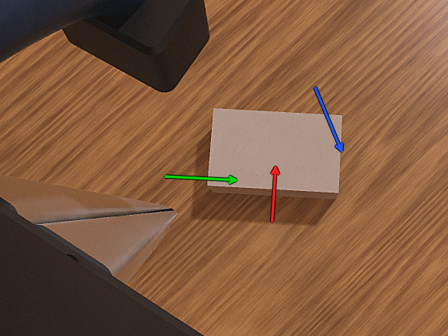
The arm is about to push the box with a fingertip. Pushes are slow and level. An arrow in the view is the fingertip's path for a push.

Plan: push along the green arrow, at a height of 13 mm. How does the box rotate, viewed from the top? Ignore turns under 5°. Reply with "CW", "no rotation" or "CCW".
CCW
